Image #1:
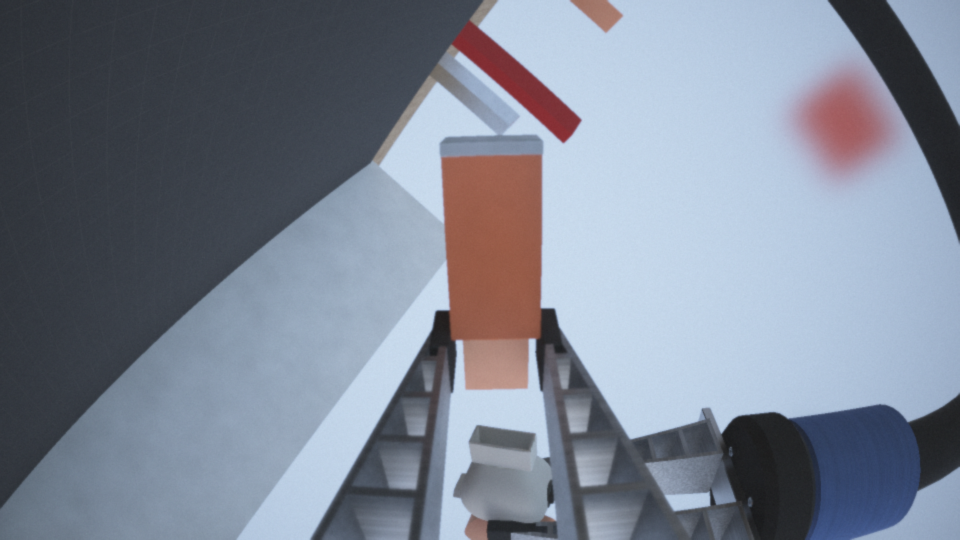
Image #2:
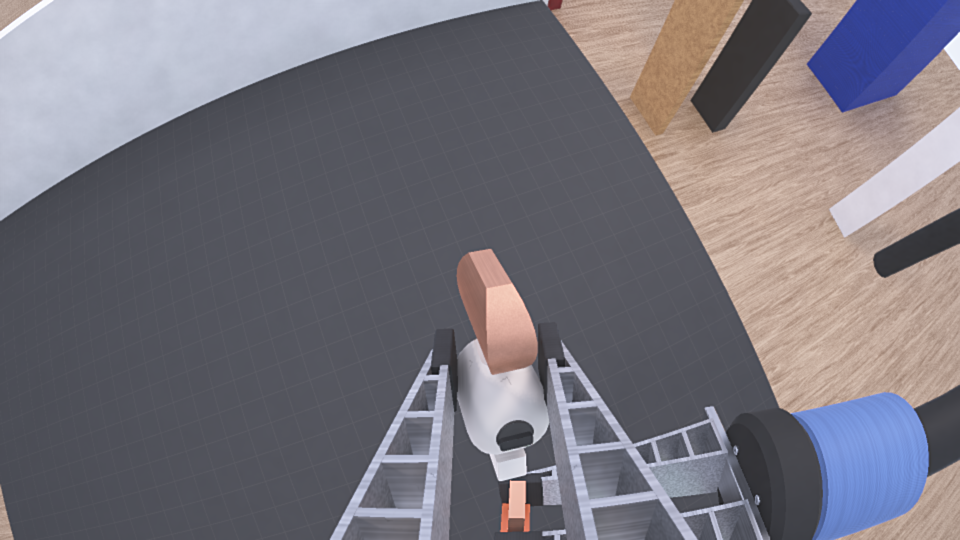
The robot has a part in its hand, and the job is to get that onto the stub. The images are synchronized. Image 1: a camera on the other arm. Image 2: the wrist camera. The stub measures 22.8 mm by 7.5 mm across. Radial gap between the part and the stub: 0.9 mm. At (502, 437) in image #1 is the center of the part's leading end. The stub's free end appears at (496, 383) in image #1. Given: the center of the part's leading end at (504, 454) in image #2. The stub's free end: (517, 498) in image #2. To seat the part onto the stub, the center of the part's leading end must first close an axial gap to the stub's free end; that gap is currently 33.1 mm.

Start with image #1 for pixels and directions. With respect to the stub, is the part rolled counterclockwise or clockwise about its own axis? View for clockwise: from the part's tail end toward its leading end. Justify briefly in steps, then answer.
Across its leading end, its midline runs from (472, 433) to (533, 442)
Matched to the stub, that would run from (470, 439) to (534, 435)
So it's rolled about 17° counterclockwise
=> Counterclockwise

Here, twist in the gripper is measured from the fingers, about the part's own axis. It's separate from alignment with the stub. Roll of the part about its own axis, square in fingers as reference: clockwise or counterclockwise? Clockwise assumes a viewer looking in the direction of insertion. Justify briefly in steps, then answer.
Across its leading end, its midline runs from (472, 433) to (533, 442)
Square in the fingers, that would run from (470, 438) to (534, 437)
So it's rolled about 13° counterclockwise
=> Counterclockwise

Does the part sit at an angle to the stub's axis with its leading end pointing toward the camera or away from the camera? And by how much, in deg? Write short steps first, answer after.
Leading end at (502, 437)
50 mm back along its center line: (509, 506)
If it were straight, that would be at (502, 512)
The difference has a component of 5.2 px away from the camera
At about 1.53 px/mm, that's 5.2 / 1.53 = 3.4 mm
Its tail end leans asin(3.4 / 50) = 4° that way, so its leading end points toward the camera
=> 4° toward

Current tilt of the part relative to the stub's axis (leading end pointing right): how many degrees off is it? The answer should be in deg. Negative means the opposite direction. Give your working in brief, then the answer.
Leading end at (502, 437)
50 mm back along its center line: (509, 506)
If it were straight, that would be at (502, 512)
The difference has a component of 6.9 px right
At about 2.07 px/mm, that's 6.9 / 2.07 = 3.3 mm
Its tail end leans asin(3.3 / 50) = 4° that way, so its leading end points left
=> -4

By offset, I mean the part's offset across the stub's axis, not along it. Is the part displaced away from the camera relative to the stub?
Yes

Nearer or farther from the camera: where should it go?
nearer

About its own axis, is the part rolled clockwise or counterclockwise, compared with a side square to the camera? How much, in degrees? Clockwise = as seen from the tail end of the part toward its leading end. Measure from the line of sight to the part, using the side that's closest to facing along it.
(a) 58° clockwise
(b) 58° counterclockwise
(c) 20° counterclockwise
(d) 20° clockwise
c
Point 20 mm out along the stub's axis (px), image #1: (497, 424)
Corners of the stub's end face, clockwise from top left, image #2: (510, 480), (525, 481), (525, 518), (508, 517)
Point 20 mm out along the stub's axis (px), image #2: (519, 471)
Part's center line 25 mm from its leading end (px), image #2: (500, 413)
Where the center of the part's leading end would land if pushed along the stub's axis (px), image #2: (502, 501)
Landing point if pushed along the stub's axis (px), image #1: (501, 373)
